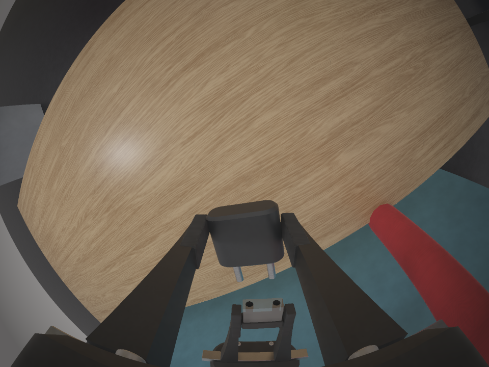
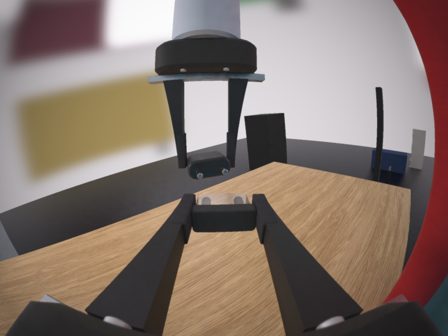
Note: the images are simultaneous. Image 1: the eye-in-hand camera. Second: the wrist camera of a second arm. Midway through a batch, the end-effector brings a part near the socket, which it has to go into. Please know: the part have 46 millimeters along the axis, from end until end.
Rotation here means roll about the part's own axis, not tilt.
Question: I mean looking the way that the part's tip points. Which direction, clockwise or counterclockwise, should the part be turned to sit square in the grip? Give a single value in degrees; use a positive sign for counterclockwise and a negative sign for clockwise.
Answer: 6
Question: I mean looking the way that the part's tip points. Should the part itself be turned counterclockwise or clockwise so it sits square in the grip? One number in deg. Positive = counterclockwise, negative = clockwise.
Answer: 6
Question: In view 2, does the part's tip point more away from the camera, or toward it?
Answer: Toward
